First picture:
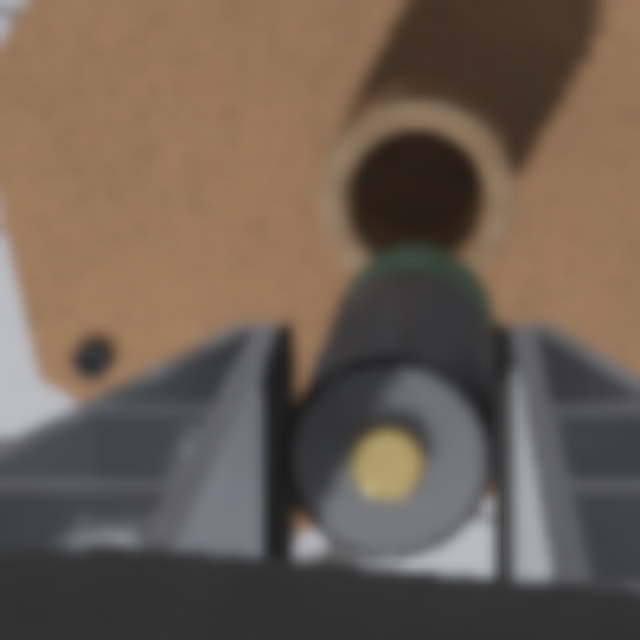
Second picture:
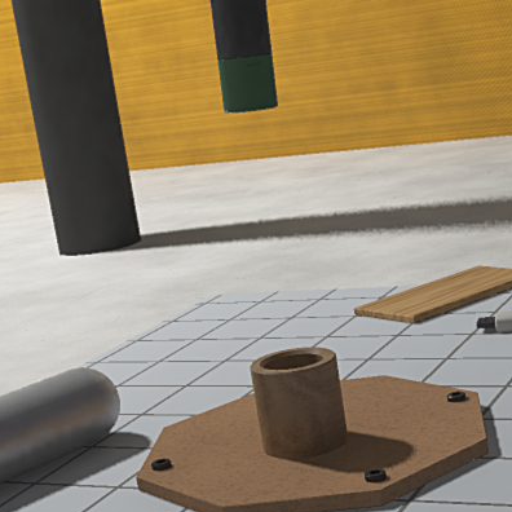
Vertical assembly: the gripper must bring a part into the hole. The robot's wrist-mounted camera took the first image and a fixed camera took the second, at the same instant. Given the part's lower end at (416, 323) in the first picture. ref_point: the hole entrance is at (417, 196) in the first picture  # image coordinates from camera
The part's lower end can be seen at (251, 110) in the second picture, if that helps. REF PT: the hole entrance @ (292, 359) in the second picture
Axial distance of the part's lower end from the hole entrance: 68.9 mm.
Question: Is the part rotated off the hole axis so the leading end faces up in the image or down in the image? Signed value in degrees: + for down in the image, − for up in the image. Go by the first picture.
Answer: 1.6

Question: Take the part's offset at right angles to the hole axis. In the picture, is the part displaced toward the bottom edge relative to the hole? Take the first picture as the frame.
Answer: Yes

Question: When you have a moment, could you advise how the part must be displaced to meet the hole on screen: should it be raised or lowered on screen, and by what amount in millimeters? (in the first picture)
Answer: Raised, 0.6 mm
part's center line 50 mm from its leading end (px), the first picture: (388, 460)
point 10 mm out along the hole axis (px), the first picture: (416, 210)
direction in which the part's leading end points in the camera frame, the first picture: [0.02, -0.15, 0.99]
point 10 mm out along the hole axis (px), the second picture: (287, 324)
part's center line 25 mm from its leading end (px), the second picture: (239, 12)
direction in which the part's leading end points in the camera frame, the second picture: [0.11, 0.97, 0.21]
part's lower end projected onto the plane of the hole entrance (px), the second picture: (289, 360)
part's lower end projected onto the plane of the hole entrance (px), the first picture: (424, 202)
